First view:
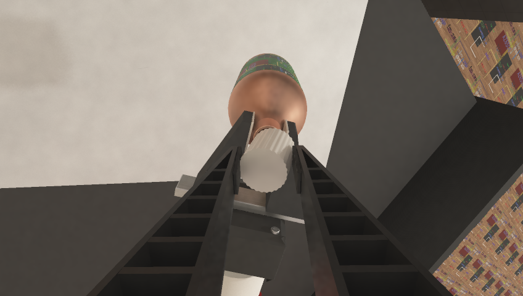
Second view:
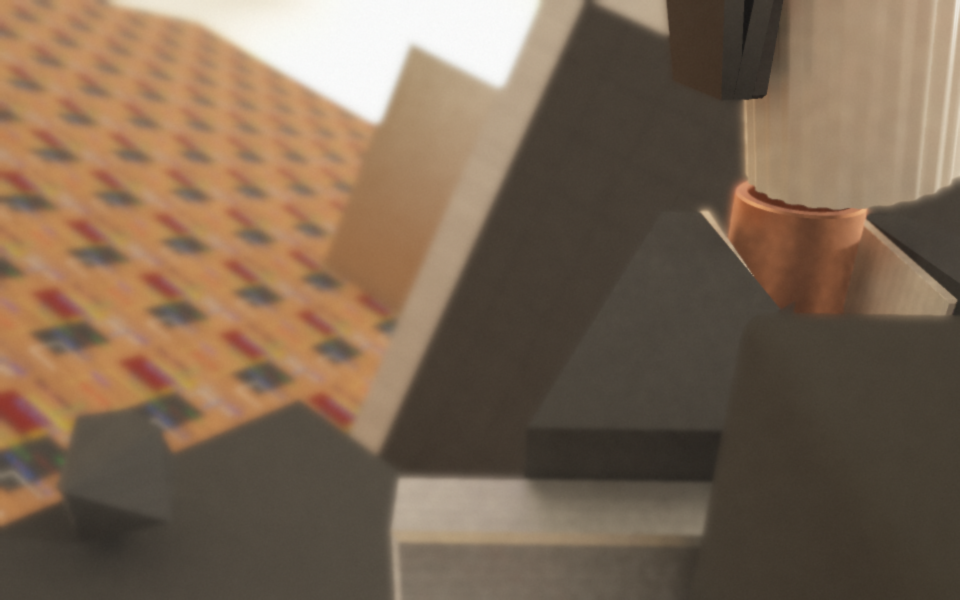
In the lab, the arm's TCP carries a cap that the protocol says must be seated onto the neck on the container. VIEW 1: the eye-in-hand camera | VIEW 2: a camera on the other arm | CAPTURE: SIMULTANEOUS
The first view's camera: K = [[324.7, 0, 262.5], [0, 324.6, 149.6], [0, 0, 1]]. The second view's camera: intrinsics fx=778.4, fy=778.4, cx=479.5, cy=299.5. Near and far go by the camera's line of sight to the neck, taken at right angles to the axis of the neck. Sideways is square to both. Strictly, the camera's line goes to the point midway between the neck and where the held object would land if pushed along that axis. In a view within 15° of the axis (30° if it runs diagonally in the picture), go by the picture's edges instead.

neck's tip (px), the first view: [267, 139]
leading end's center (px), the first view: [273, 148]
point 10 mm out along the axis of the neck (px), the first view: [267, 146]
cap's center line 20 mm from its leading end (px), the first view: [264, 166]
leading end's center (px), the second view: [848, 166]
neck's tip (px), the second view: [800, 194]
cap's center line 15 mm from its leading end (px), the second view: [854, 29]
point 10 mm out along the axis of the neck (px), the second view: [817, 108]
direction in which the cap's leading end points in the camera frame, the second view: [0.19, 0.85, 0.50]
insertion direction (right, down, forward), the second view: [-0.01, 0.90, 0.44]
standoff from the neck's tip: 4.2 mm
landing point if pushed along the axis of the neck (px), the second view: [840, 202]
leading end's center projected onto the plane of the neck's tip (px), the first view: [273, 145]
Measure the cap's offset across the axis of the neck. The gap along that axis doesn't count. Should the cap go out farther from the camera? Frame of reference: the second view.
Yes
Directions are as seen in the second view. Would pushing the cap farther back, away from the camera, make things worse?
No
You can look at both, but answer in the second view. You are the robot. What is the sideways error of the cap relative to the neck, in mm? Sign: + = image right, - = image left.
+4.3 mm
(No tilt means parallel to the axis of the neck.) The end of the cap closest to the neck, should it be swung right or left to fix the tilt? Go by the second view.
It should be swung left.
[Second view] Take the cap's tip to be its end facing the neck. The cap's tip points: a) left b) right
b
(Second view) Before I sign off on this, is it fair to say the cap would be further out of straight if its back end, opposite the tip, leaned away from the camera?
No
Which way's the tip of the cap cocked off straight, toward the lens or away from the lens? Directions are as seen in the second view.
Away
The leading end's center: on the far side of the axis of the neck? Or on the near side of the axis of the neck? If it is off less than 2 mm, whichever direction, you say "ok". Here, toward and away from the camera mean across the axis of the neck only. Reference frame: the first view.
far side
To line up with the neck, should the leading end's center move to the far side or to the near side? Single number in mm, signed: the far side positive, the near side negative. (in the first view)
-3.4
